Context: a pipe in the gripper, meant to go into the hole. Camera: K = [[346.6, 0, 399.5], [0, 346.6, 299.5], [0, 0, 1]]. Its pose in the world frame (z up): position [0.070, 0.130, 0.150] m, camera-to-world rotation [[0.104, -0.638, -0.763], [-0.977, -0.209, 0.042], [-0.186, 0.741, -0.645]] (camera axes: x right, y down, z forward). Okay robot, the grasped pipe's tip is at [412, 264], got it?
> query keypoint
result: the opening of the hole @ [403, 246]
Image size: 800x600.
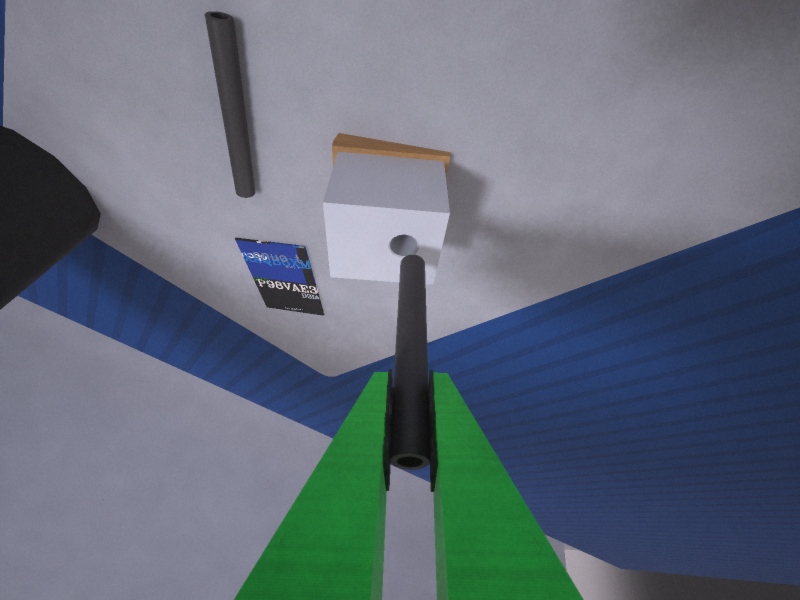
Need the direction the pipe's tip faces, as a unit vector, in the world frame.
[-0.12, 0.14, -0.98]
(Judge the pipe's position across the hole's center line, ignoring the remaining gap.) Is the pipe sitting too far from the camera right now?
Yes
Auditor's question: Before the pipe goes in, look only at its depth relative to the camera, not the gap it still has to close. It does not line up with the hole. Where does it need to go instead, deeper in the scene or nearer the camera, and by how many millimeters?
Nearer the camera, 2.0 mm
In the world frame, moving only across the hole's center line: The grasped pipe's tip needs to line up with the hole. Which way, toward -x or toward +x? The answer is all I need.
+x
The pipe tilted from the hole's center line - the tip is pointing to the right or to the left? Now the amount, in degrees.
Right, 1°
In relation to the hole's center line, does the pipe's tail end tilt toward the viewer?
Yes
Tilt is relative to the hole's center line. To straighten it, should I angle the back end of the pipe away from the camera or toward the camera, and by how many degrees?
Away from the camera, 7 degrees
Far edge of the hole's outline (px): [403, 256]
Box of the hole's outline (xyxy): [389, 235, 417, 256]
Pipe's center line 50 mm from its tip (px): [411, 371]
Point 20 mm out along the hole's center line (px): [402, 282]
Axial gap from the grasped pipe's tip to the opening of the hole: 8.3 mm
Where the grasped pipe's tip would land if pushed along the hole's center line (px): [412, 250]
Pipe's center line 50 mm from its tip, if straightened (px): [412, 381]
